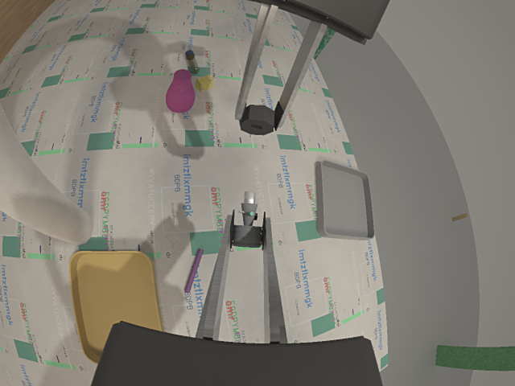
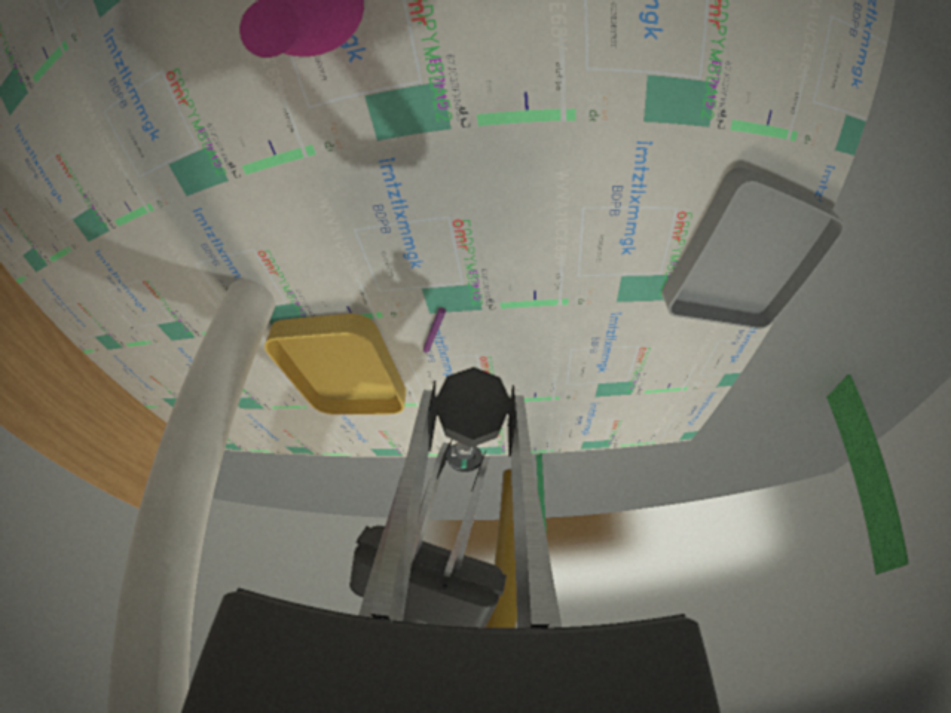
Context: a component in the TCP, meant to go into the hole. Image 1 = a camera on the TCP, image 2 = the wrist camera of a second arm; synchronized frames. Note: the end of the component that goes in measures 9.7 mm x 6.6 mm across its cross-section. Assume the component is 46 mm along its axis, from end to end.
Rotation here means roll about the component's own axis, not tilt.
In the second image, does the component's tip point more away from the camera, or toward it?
Toward
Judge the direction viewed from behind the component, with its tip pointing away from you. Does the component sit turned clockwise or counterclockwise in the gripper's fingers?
Clockwise
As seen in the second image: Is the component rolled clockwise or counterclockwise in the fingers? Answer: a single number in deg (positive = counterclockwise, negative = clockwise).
14
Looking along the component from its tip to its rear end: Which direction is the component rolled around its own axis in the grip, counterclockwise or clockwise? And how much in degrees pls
Counterclockwise, 14°
